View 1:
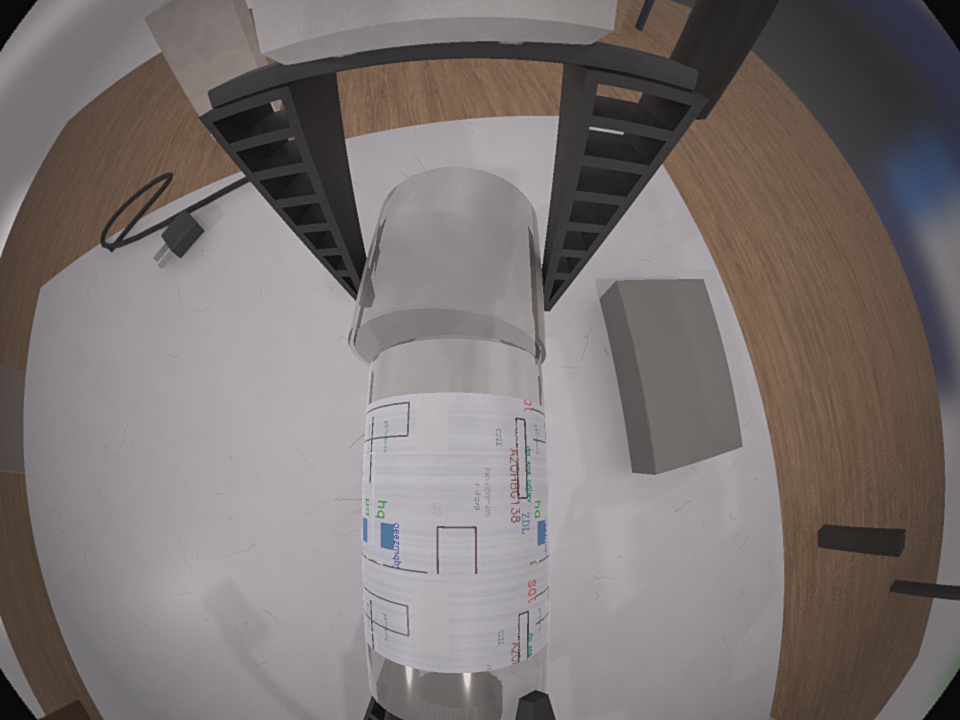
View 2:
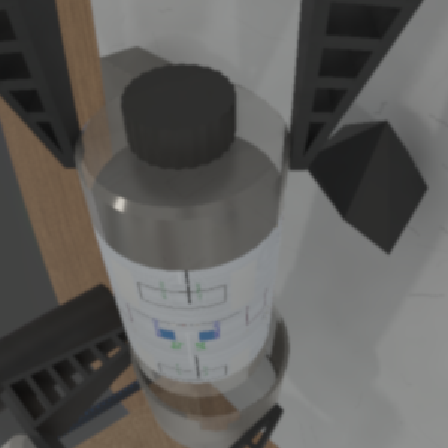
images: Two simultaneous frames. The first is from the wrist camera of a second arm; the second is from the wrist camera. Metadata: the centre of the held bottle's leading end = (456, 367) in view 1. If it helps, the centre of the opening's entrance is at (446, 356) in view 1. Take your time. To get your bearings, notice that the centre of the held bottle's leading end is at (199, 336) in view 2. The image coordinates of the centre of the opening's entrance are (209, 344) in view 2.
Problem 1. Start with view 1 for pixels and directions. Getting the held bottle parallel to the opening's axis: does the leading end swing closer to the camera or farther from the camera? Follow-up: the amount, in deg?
2° farther

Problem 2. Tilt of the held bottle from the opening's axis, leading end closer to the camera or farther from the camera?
closer

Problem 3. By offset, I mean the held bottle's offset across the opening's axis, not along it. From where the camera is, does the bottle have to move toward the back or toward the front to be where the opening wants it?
back

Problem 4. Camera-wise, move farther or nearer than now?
Farther

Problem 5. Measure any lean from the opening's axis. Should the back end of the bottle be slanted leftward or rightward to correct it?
It should be slanted leftward.

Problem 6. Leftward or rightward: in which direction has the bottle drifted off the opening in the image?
Rightward

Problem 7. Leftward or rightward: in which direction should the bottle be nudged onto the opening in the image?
Leftward
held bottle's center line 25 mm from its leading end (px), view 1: (455, 443)
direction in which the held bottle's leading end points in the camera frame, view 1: [-0.01, -0.94, 0.35]
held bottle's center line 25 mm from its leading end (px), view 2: (196, 304)
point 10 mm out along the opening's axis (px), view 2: (209, 334)
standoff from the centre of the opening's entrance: 0.0045 m
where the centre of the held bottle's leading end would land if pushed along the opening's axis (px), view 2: (200, 340)
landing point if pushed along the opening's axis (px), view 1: (457, 354)
